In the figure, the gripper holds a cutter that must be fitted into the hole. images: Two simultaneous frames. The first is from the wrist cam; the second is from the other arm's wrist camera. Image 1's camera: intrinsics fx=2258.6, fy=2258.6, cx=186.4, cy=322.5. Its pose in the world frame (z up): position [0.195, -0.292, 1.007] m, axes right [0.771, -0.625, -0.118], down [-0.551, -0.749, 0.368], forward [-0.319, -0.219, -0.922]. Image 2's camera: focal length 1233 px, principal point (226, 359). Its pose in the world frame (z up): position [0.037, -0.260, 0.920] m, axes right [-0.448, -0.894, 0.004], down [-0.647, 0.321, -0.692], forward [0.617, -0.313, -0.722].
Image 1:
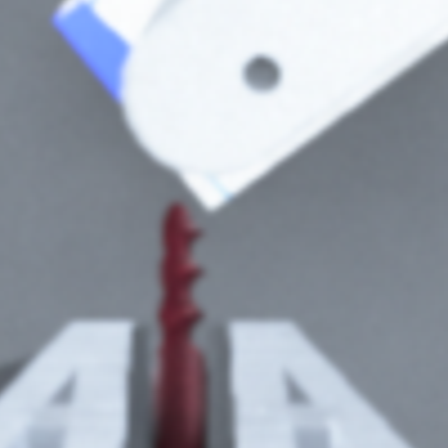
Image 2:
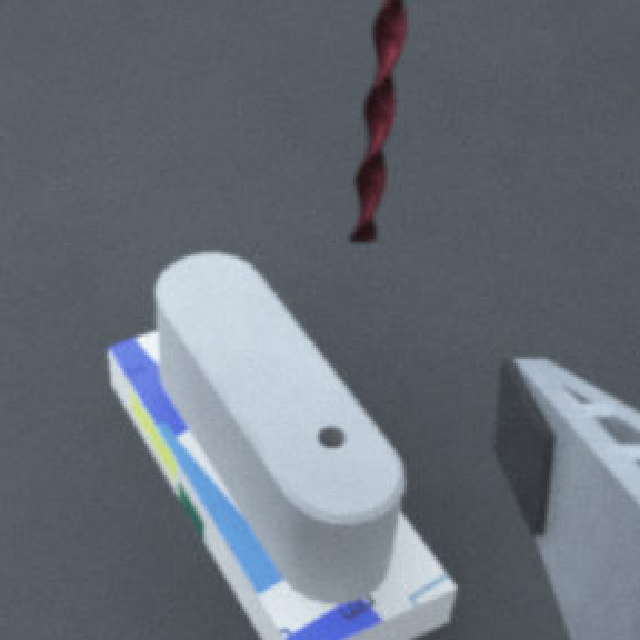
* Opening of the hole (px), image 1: (262, 74)
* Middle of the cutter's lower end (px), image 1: (182, 219)
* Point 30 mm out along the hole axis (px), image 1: (234, 159)
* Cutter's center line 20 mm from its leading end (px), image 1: (181, 302)
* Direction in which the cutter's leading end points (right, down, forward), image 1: [0.00, -0.38, 0.93]
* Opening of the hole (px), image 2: (331, 437)
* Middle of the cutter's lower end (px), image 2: (362, 239)
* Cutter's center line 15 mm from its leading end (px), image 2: (376, 134)
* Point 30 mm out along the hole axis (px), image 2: (346, 294)
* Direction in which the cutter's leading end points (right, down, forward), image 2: [-0.04, 0.77, 0.64]
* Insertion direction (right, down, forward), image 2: [0.00, 0.69, 0.72]
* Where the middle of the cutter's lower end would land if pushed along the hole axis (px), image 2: (339, 455)
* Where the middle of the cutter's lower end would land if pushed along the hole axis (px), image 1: (230, 88)
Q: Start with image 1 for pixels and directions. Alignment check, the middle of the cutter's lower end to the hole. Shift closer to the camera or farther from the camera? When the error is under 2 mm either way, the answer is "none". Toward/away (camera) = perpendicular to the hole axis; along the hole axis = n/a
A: Closer
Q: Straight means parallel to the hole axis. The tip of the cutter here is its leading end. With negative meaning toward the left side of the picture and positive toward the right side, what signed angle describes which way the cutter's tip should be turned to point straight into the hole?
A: +6.6°
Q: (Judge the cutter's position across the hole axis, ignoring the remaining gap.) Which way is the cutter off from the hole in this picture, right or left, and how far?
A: Left, 2.7 mm
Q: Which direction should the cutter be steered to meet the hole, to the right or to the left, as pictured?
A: It should be steered to the right.
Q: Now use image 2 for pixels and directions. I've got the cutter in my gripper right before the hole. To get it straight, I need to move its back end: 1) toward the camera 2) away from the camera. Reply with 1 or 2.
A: 1
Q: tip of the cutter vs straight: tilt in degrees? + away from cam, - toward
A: -6.7°
